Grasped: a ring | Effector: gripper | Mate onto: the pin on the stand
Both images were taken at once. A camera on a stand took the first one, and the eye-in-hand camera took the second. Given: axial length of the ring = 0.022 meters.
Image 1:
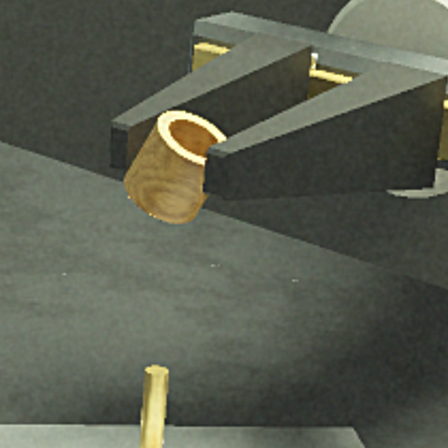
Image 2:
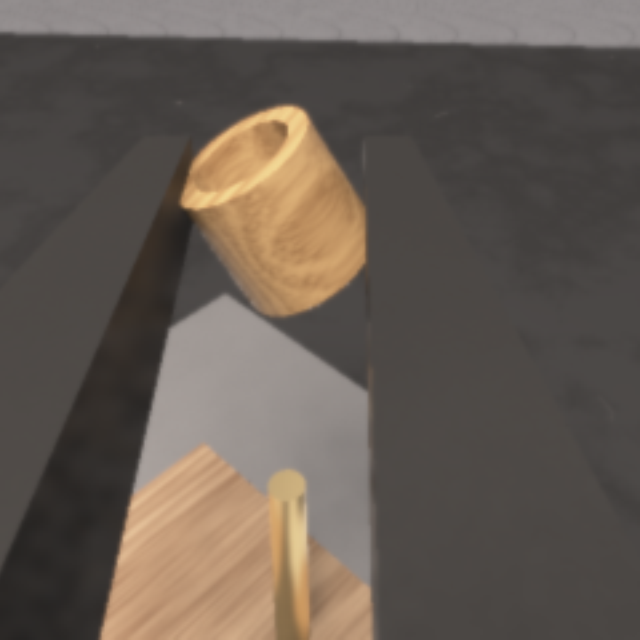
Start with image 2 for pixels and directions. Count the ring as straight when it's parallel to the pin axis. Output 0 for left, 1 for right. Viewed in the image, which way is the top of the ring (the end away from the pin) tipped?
0
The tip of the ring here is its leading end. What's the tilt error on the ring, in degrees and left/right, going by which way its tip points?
28.1° right
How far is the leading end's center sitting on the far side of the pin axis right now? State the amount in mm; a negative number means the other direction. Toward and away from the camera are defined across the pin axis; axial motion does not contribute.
-2.8
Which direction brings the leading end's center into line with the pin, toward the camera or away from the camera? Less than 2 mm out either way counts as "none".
away
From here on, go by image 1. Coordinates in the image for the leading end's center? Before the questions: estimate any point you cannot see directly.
(160, 196)
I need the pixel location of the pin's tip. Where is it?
(157, 370)
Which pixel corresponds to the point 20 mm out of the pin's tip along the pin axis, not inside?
(162, 304)
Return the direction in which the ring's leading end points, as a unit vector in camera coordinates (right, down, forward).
[-0.37, 0.68, 0.63]
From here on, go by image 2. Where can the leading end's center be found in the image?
(312, 260)
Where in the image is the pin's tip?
(286, 485)
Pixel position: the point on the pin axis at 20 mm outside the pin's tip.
(283, 398)
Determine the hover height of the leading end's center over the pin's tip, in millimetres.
49.9 mm
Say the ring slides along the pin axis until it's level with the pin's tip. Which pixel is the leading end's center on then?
(318, 496)
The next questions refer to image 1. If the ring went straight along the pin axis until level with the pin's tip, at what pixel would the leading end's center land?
(146, 362)
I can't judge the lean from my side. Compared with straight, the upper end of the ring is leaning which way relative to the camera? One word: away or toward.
toward
